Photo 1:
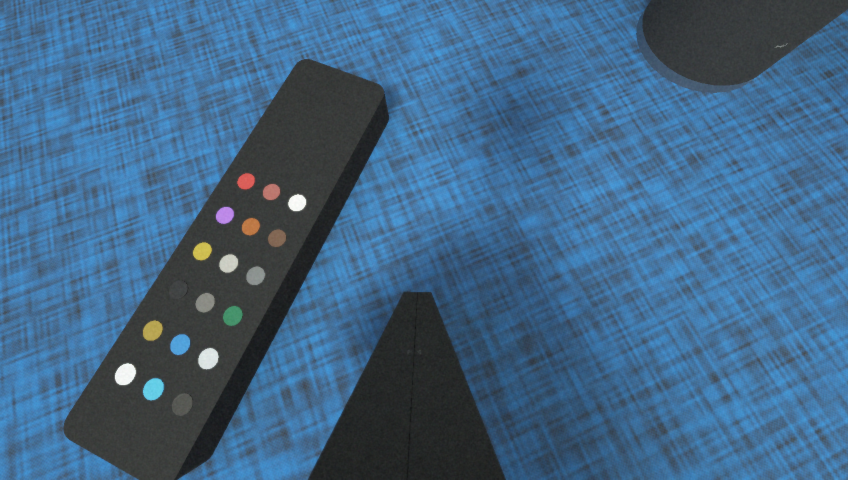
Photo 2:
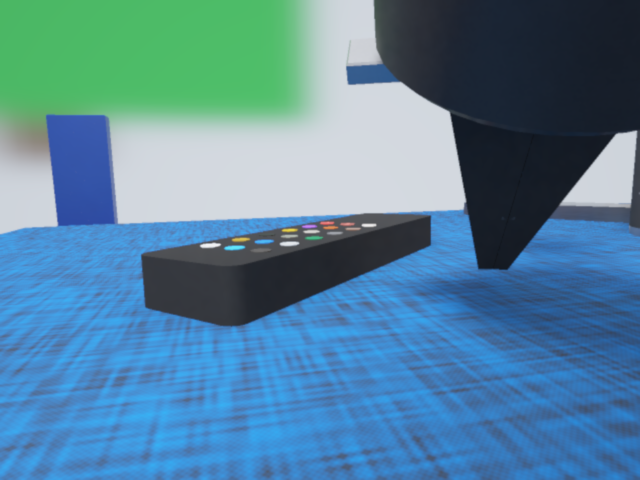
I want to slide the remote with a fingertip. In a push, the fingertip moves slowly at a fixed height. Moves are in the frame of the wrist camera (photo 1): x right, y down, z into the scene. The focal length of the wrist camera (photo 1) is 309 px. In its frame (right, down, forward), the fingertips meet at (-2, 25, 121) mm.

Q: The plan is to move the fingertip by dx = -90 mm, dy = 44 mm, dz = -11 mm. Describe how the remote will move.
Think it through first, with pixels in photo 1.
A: The push goes from (417, 304) to (164, 432).
In photo 1, it goes mostly left.
The center of mass is at (257, 241).
The push's line passes below the center of mass.
Pushing left, below the center of mass, turns it clockwise.
Answer: It slides, and turns clockwise by about 10° (seen from above).
